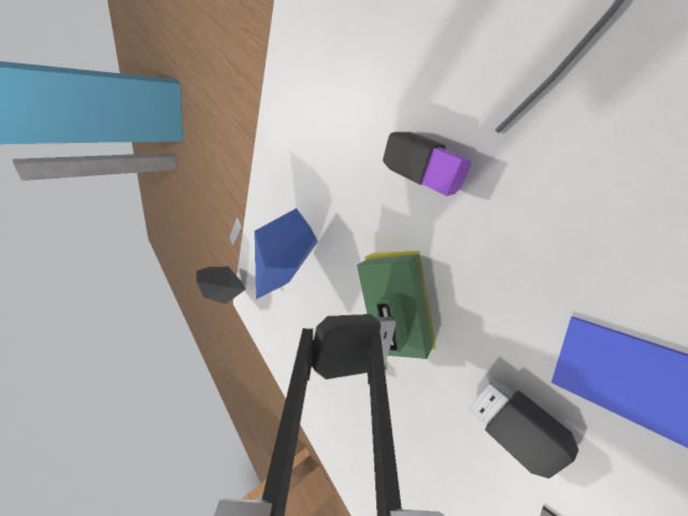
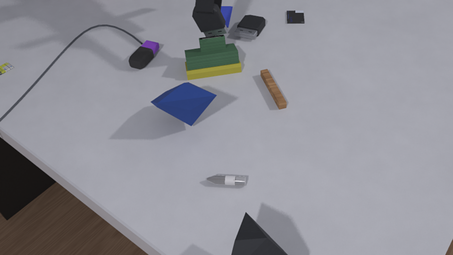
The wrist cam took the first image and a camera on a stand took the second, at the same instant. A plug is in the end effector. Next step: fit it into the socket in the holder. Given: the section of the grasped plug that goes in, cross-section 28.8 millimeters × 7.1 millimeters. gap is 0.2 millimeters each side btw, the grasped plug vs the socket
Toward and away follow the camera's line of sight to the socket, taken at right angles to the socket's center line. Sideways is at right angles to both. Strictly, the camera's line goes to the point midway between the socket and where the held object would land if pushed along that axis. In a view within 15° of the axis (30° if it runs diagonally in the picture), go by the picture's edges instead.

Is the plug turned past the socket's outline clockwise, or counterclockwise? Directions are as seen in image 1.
clockwise

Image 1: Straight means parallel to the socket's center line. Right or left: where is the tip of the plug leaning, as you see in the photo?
right

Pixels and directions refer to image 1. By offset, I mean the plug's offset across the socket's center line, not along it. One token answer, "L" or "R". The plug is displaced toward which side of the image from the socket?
R

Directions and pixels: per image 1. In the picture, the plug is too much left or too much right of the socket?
Too much right

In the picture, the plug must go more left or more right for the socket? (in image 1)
More left

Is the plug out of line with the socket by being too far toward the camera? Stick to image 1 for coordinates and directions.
No

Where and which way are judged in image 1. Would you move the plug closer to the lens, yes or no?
Yes

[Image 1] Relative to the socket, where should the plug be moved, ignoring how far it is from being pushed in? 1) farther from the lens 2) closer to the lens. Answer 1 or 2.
2
